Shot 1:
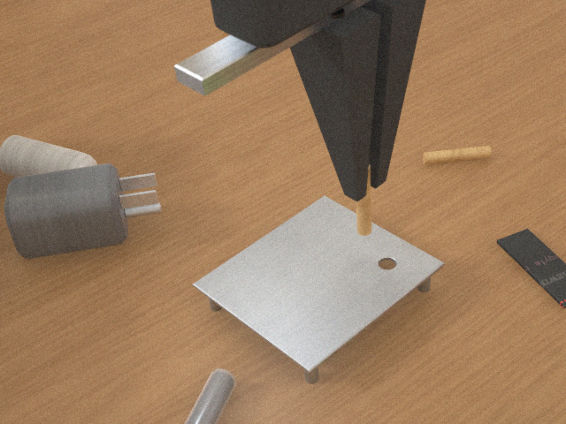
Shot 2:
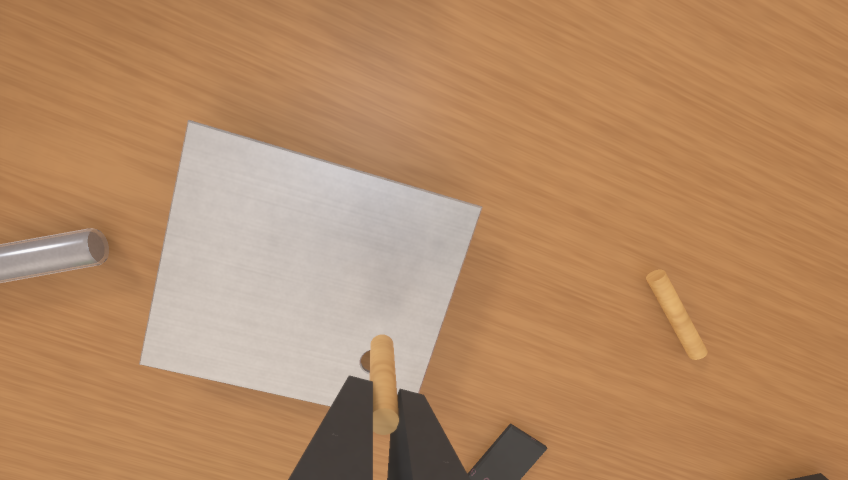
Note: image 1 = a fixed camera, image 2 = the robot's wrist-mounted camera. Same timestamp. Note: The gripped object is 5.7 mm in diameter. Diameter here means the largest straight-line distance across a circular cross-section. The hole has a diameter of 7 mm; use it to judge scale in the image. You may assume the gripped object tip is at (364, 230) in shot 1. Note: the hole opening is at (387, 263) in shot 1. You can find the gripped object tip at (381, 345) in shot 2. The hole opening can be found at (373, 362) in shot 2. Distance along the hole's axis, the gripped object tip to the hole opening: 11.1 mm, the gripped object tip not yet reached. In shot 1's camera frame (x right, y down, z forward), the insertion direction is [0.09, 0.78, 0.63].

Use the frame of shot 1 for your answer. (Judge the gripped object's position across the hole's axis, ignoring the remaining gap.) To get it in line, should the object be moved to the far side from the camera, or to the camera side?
To the camera side, 6.7 mm.

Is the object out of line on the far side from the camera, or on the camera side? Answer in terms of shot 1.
On the far side from the camera, 6.7 mm.

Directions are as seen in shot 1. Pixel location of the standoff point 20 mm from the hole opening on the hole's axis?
(386, 224)

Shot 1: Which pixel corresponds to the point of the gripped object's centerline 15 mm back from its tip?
(363, 200)

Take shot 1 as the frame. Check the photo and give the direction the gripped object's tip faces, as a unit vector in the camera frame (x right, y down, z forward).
[0.09, 0.78, 0.63]

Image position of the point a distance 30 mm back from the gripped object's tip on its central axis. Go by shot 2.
(383, 418)

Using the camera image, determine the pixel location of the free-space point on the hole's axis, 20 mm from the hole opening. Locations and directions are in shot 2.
(373, 404)

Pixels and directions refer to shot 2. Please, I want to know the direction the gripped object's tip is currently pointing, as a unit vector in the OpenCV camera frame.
[-0.08, -0.25, 0.96]

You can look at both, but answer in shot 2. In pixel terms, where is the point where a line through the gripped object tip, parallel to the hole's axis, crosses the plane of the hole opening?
(381, 326)

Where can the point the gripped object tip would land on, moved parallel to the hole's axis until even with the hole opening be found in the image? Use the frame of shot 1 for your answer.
(365, 252)
